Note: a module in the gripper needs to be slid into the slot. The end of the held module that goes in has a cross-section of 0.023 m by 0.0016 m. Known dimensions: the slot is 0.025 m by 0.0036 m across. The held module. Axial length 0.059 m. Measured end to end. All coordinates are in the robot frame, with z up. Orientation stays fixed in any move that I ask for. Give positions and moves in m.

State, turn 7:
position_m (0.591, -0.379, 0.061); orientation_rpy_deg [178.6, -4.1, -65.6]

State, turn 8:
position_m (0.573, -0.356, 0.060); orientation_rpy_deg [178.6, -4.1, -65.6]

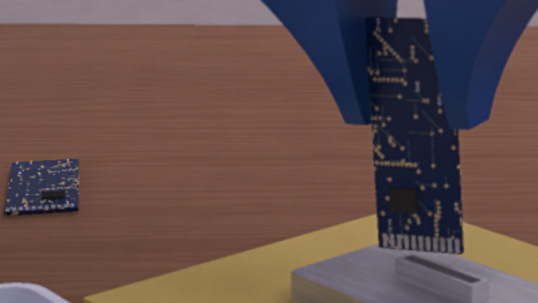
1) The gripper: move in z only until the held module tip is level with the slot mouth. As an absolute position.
(0.573, -0.356, 0.057)

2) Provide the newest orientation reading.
[178.6, -4.1, -65.6]
